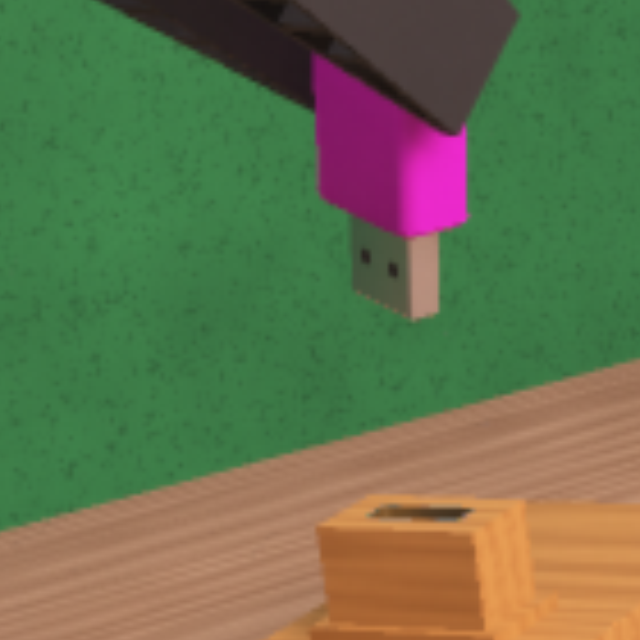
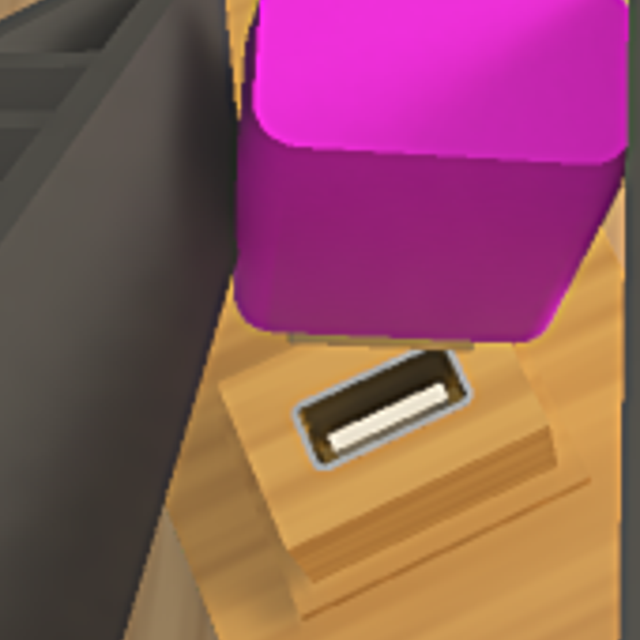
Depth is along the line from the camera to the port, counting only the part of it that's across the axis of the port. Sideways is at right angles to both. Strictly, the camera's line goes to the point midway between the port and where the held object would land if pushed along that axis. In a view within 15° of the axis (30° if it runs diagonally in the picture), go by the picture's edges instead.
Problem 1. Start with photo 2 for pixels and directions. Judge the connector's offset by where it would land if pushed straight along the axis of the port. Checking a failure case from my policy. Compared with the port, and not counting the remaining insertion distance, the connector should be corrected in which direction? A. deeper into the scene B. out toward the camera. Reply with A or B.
A
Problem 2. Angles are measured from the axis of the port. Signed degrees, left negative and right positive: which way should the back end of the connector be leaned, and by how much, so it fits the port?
-10°
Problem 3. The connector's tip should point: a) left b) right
b
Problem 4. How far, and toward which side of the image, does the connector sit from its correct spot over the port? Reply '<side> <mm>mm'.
right 2.5mm
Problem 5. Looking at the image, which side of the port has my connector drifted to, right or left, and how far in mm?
Right, 2.5 mm
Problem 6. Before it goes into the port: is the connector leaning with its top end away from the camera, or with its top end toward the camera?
toward
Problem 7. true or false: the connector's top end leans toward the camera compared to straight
true
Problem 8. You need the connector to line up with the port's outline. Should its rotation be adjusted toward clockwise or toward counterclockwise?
It should be adjusted toward counterclockwise.
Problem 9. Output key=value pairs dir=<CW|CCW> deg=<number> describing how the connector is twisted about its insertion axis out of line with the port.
dir=CW deg=26
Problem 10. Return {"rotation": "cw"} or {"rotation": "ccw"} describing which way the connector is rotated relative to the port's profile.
{"rotation": "cw"}
